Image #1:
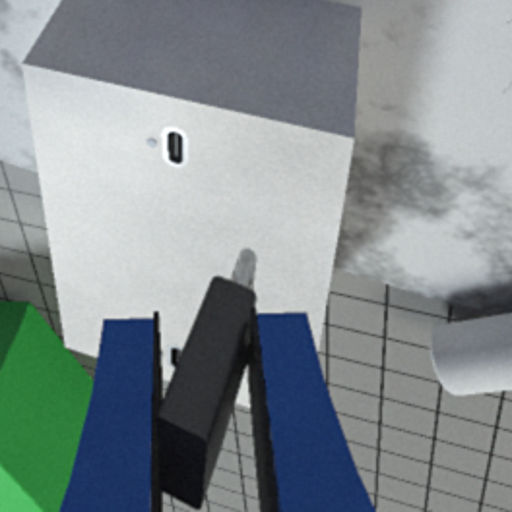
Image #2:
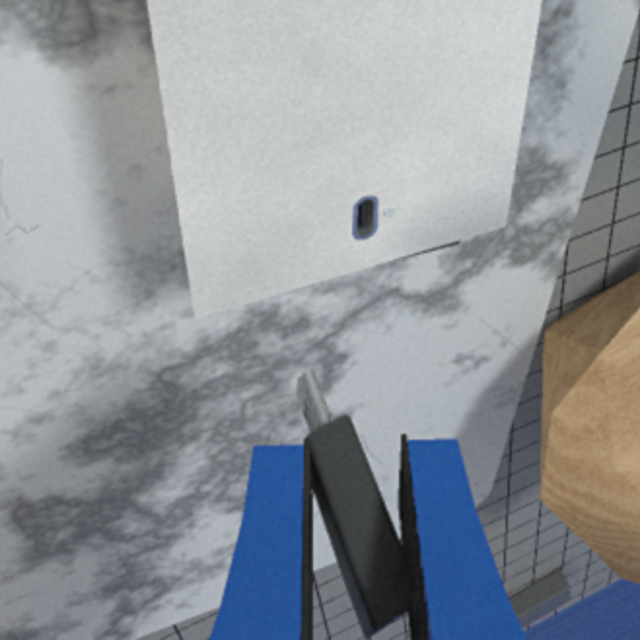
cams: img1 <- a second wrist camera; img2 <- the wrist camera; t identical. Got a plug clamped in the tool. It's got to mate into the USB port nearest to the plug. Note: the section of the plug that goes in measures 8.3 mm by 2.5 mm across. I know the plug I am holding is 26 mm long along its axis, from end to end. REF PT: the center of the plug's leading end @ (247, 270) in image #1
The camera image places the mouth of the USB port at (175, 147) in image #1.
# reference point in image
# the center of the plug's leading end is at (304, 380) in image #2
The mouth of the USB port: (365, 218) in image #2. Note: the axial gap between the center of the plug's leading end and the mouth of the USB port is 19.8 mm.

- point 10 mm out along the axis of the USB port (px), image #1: (158, 199)
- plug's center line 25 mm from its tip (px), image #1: (182, 451)
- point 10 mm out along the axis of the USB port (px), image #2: (388, 267)
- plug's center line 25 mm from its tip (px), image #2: (388, 606)
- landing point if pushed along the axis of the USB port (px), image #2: (271, 263)
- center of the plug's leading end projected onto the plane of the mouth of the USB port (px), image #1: (268, 152)

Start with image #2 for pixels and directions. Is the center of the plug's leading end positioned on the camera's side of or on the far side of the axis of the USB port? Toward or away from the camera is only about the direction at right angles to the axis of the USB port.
far side

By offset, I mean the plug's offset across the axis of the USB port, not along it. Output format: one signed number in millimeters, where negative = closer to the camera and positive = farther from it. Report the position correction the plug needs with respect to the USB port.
-0.7

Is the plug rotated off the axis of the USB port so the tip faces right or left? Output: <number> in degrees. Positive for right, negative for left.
-4

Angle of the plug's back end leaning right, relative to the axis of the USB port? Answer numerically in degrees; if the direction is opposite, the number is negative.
4

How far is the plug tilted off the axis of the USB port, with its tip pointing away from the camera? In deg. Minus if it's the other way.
-15

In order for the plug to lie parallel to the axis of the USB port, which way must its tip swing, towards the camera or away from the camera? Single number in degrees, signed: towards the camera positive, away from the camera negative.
-15

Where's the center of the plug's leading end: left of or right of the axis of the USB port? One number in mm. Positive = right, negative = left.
-17.2

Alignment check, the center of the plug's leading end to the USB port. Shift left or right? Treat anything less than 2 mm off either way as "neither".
right

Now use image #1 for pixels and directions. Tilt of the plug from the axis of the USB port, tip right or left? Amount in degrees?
right, 9°

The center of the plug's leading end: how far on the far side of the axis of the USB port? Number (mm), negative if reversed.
-6.8

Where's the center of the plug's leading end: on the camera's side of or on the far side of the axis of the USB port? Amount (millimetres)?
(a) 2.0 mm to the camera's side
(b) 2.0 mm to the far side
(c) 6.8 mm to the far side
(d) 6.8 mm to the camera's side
d
